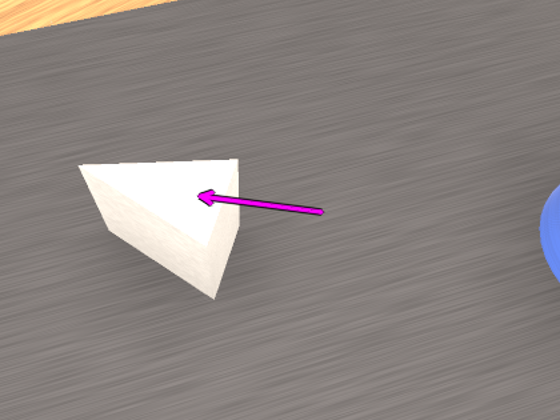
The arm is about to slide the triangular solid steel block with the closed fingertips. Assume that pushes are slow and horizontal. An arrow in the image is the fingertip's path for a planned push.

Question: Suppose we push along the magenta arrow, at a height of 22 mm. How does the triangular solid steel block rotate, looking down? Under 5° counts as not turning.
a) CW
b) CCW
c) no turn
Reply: b
